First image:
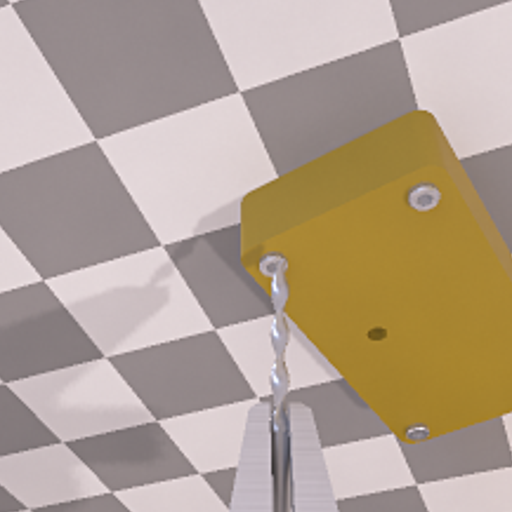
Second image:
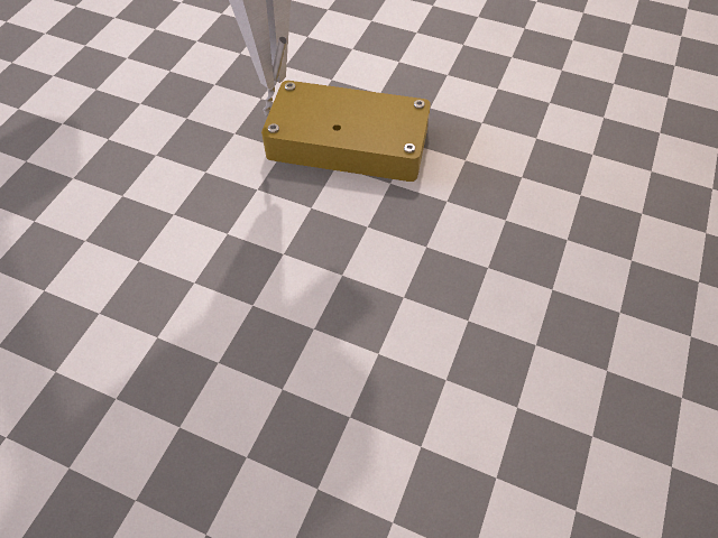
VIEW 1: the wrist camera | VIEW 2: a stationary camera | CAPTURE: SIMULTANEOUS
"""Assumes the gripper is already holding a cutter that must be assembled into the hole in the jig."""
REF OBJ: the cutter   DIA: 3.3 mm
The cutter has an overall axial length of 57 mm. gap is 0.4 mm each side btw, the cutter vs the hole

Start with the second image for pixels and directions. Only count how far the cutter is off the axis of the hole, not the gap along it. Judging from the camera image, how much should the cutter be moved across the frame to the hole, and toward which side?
33.5 mm toward the right

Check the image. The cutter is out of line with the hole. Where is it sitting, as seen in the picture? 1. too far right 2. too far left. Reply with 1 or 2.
2

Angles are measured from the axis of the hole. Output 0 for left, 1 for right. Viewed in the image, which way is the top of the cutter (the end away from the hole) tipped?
1

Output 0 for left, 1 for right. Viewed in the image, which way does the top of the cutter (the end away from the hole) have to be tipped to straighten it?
0

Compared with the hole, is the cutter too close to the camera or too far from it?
Too far

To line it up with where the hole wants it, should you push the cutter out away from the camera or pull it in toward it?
Pull in

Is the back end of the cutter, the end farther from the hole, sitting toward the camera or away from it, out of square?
Toward the camera
